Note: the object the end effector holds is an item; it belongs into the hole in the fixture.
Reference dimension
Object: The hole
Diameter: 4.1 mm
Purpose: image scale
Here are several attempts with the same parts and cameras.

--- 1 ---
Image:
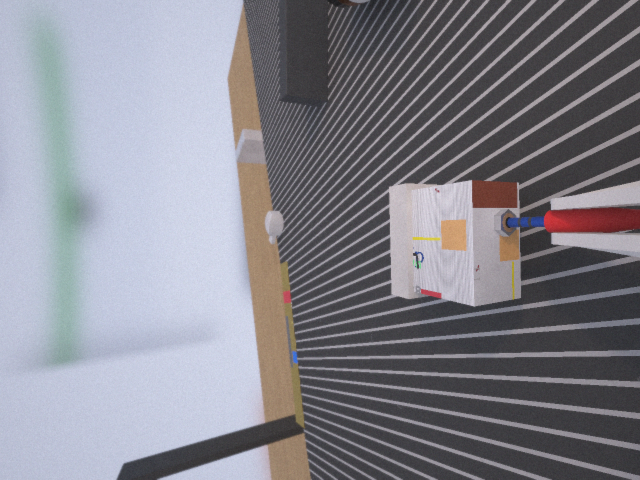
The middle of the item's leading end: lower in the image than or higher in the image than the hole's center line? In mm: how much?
0.0 mm
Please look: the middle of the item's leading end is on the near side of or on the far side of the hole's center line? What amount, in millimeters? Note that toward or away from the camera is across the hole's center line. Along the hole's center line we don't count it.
0.0 mm
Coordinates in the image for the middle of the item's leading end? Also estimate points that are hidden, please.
(509, 222)

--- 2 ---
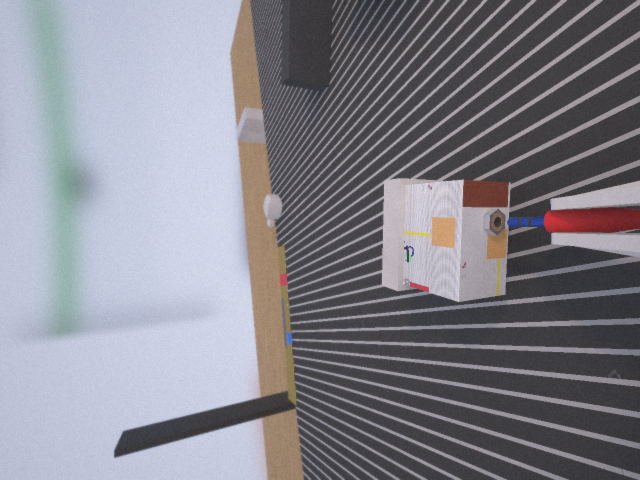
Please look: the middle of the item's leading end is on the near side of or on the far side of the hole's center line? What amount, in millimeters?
1.1 mm to the far side
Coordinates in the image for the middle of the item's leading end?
(509, 222)

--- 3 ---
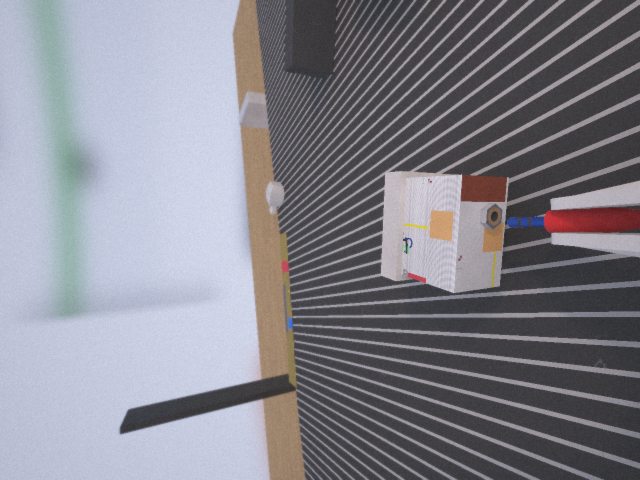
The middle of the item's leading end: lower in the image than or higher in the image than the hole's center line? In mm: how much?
1.8 mm lower
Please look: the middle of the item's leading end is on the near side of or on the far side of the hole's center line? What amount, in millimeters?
0.7 mm to the near side
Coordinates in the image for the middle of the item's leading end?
(509, 222)

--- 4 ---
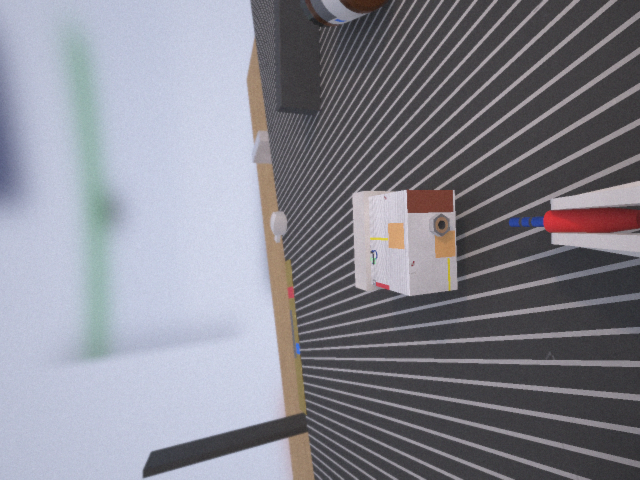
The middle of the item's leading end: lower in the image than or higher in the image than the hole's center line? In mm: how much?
0.3 mm higher
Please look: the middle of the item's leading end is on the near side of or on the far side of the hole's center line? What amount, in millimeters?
9.1 mm to the far side
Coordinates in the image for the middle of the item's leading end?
(511, 222)

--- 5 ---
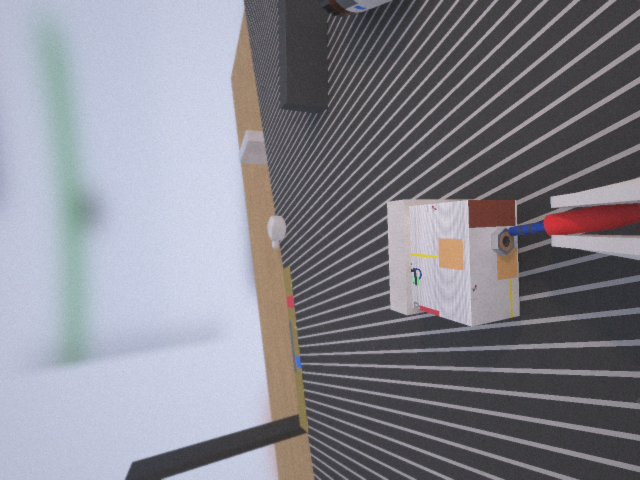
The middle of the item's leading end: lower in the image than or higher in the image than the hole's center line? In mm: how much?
3.6 mm higher
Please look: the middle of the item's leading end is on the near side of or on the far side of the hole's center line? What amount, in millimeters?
1.7 mm to the far side
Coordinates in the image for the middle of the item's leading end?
(510, 231)

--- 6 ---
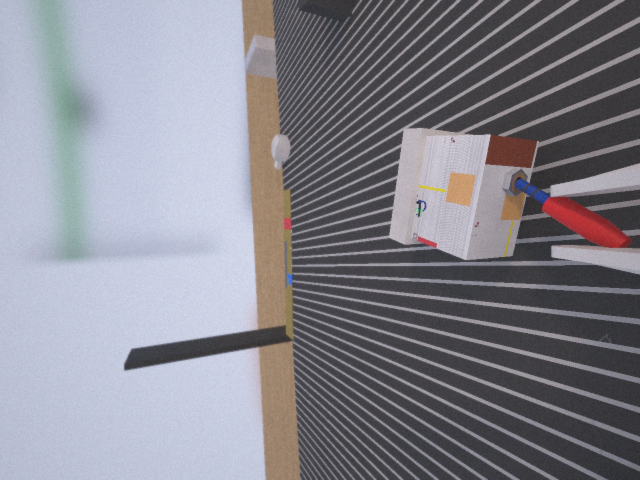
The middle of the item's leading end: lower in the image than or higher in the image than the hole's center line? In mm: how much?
0.1 mm higher
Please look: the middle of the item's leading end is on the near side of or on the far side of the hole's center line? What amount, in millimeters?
1.3 mm to the near side
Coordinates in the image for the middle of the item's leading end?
(517, 182)

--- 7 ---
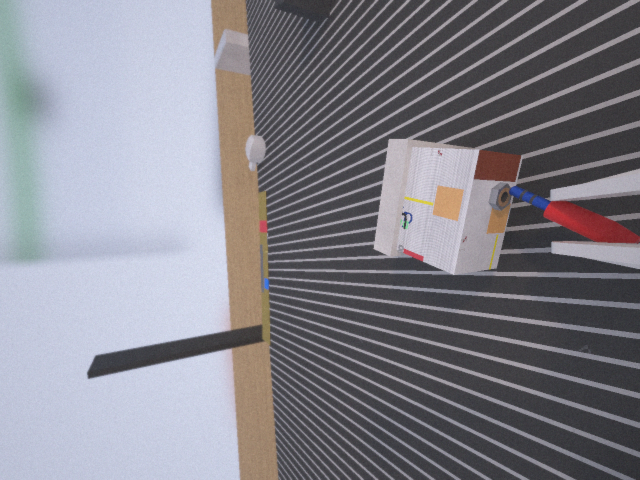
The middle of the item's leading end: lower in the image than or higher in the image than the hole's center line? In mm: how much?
3.0 mm higher
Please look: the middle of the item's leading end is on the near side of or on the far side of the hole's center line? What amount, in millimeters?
0.0 mm
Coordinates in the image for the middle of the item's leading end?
(511, 189)

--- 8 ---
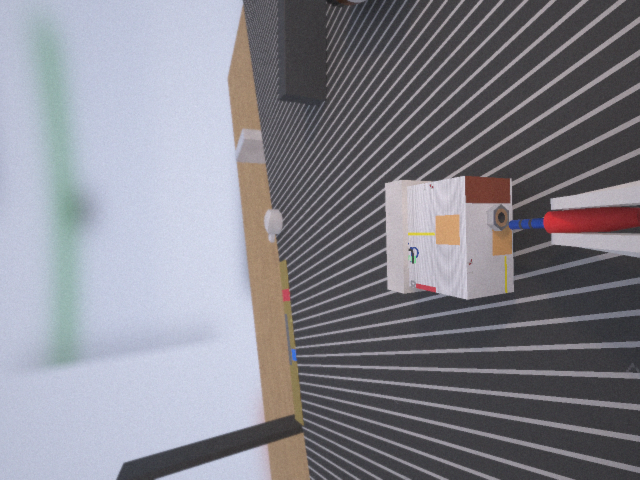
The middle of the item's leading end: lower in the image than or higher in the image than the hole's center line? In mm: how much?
2.9 mm lower
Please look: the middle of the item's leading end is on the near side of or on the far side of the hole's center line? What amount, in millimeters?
1.0 mm to the far side
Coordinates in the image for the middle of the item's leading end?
(510, 225)
